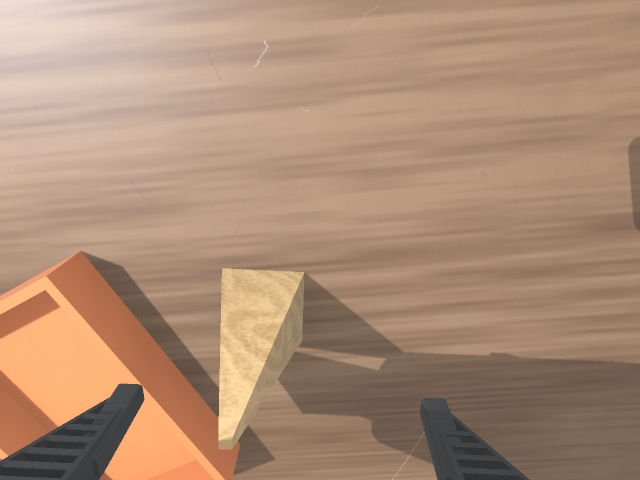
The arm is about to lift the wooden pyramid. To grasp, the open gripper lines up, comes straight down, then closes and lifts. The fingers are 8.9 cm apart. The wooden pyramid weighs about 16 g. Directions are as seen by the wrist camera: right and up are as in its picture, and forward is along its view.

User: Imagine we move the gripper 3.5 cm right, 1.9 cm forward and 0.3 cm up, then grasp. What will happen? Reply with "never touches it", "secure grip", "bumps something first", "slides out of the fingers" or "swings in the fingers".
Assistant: bumps something first

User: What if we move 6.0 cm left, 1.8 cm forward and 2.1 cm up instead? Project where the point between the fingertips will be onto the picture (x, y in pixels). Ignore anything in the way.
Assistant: [122, 322]

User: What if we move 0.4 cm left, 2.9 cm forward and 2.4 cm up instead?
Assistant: [279, 308]

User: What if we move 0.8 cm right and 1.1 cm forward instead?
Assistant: [306, 386]

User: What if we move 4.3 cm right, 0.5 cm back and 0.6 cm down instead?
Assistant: [420, 423]
